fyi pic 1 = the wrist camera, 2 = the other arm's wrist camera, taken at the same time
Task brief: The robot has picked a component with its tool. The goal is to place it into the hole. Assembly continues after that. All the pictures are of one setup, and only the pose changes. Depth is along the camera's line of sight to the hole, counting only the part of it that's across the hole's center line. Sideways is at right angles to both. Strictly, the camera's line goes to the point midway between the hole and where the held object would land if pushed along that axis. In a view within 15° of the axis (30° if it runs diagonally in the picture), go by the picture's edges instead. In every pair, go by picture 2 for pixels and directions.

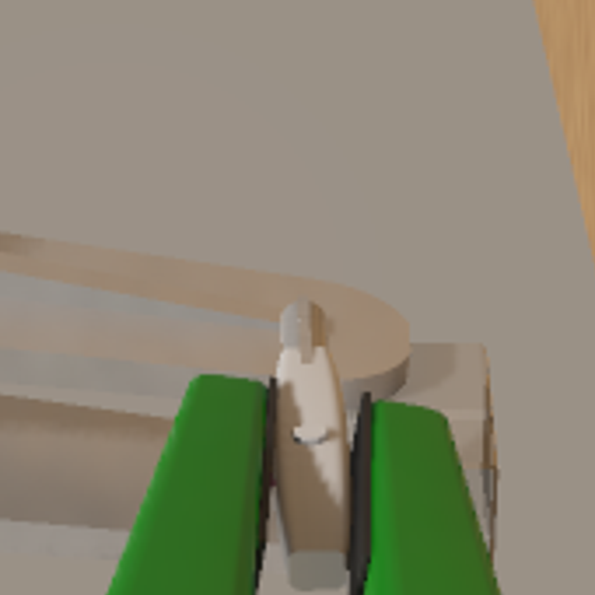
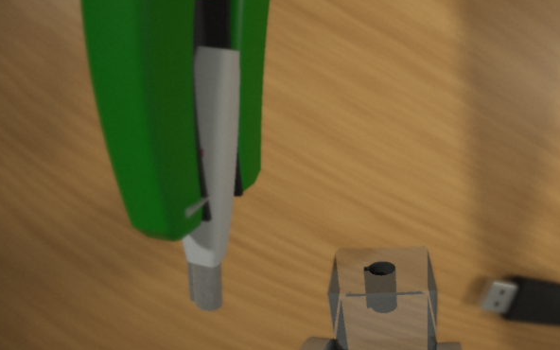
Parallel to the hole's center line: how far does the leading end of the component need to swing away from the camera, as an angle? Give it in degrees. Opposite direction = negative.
1
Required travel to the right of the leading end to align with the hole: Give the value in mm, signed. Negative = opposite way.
23.8
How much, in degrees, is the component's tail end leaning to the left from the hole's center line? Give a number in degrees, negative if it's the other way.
-11
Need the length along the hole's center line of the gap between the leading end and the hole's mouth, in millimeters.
0.7 mm

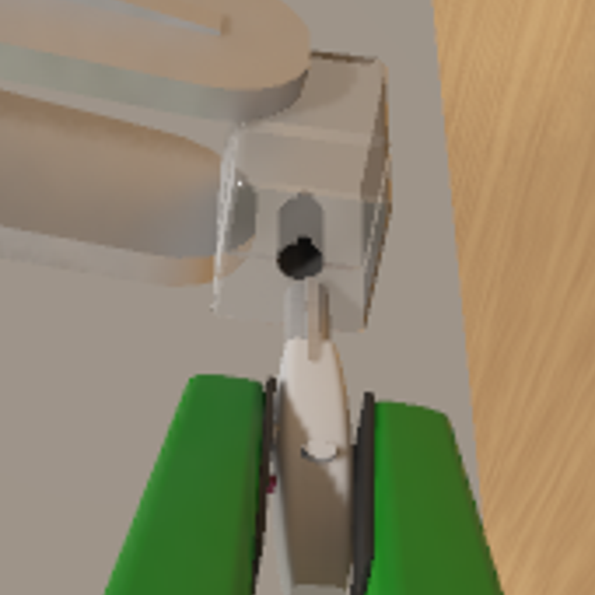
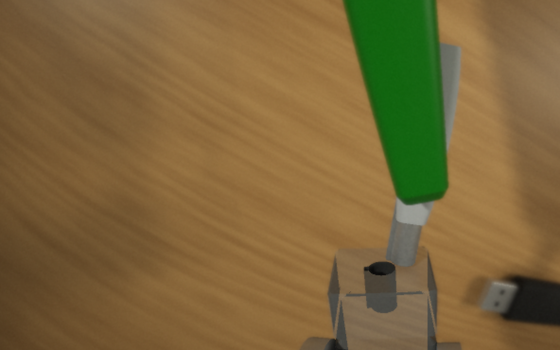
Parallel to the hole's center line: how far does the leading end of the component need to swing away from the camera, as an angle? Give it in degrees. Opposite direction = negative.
3
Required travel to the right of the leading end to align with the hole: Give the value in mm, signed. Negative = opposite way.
-2.9
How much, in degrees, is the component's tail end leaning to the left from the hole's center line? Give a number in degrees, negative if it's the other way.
-11
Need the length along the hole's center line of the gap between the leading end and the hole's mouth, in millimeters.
0.5 mm

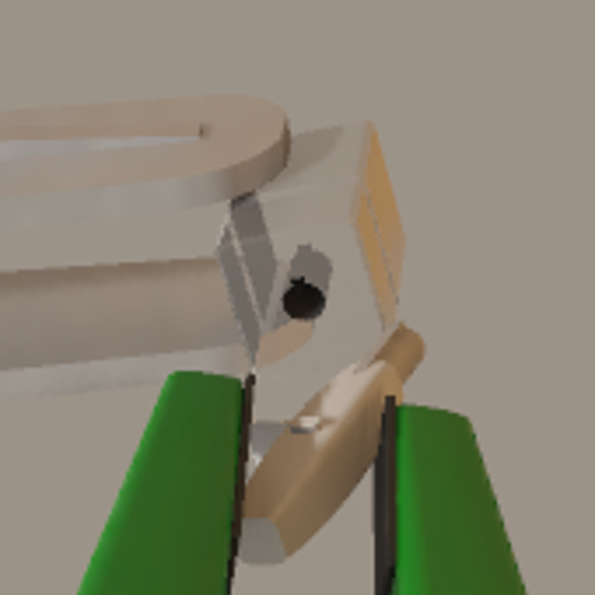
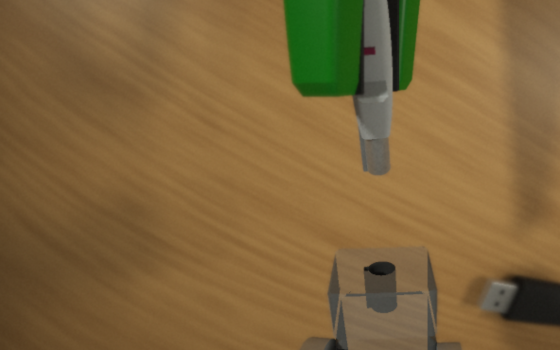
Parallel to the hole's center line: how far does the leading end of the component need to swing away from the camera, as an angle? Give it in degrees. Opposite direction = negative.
-18
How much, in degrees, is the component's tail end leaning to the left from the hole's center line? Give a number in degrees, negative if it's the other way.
3
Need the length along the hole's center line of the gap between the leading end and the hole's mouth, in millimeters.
11.6 mm

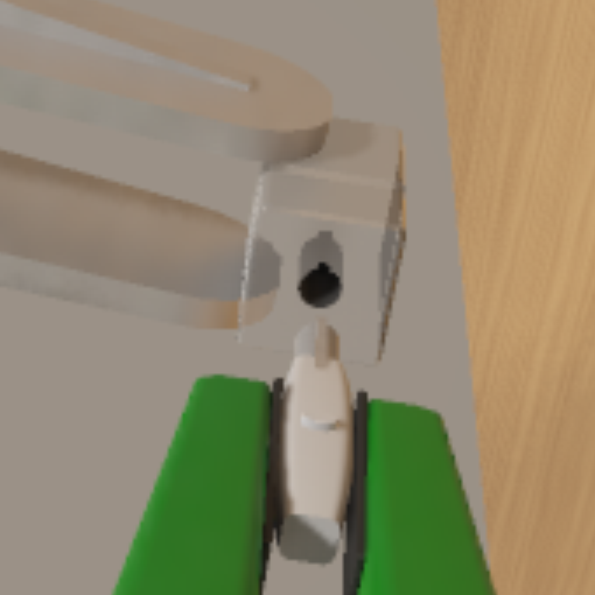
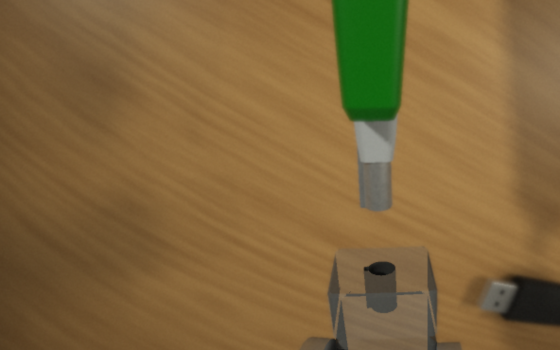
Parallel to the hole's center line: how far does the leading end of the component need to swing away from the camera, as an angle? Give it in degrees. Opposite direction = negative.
0
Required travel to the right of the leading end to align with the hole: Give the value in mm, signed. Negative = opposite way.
0.0
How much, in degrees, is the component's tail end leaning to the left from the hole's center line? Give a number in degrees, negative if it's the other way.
0
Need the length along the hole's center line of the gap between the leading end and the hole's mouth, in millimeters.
9.6 mm

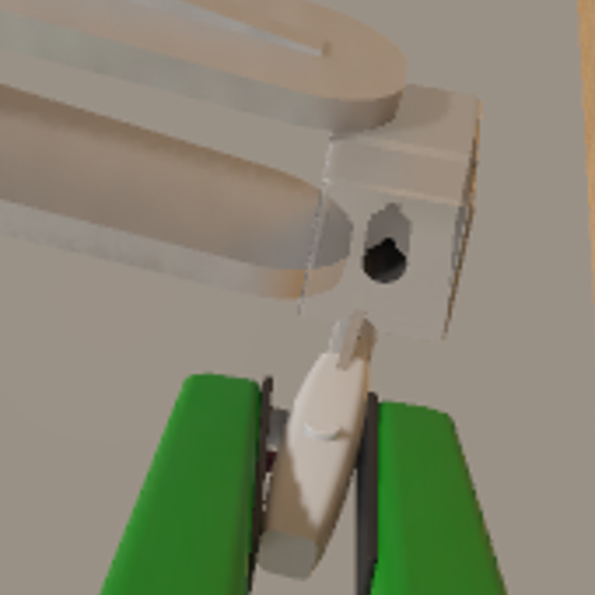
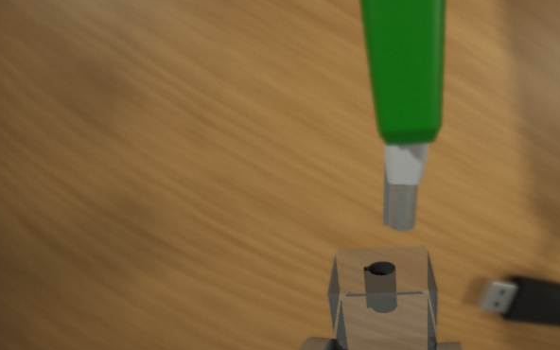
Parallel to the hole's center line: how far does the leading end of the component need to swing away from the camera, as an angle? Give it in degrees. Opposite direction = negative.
-5
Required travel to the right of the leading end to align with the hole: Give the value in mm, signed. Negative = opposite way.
-2.9
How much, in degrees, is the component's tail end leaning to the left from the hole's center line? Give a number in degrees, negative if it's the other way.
-4
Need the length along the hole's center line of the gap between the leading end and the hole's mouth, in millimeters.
7.5 mm
